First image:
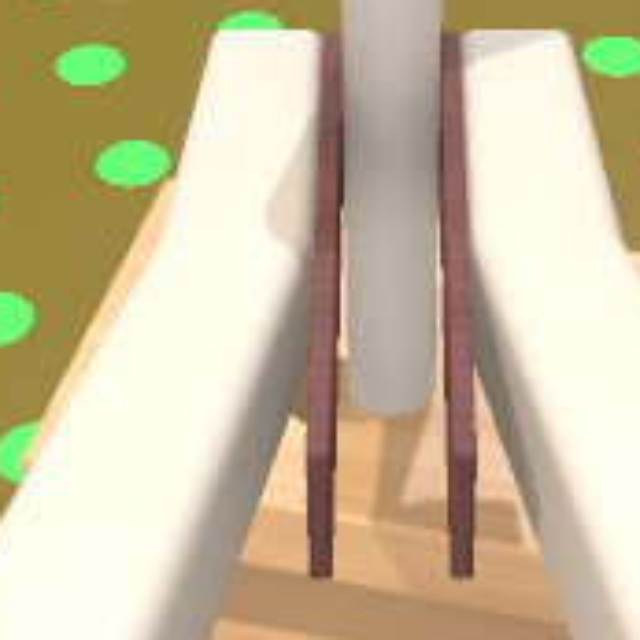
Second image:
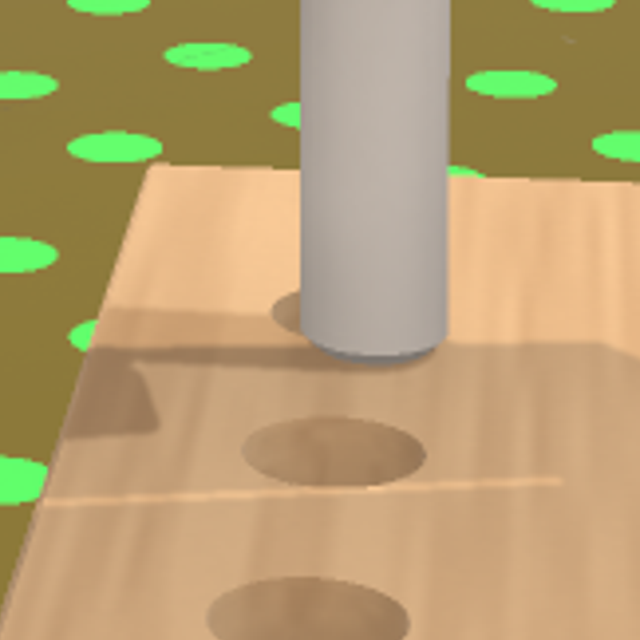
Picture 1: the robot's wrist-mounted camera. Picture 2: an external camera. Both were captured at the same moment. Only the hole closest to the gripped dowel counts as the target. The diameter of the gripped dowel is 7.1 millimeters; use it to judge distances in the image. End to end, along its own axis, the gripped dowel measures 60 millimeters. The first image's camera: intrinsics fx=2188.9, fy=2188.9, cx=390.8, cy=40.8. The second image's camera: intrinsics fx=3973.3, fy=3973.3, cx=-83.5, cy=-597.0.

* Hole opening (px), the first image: (334, 393)
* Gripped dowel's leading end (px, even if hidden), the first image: (391, 391)
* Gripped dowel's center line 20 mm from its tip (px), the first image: (391, 199)
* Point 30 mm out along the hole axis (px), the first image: (328, 96)
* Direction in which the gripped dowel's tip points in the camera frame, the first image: [0.00, 0.81, 0.58]
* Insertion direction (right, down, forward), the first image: [0.00, 0.81, 0.58]
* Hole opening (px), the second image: (354, 313)
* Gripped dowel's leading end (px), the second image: (374, 343)
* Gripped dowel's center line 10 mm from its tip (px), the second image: (374, 143)
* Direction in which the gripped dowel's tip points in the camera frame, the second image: [0.01, 0.99, 0.13]
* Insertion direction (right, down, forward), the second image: [0.01, 0.99, 0.13]
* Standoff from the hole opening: 0.2 mm
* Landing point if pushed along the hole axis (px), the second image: (374, 346)
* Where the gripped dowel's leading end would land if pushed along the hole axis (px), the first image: (391, 392)

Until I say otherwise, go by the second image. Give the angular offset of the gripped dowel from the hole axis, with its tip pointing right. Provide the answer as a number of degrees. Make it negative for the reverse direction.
0.0

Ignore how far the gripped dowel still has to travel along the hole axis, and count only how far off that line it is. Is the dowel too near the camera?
Yes

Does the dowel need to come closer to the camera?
No.

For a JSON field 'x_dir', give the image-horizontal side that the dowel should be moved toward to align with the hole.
left

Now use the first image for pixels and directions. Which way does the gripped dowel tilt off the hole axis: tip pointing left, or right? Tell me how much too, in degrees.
0.0°
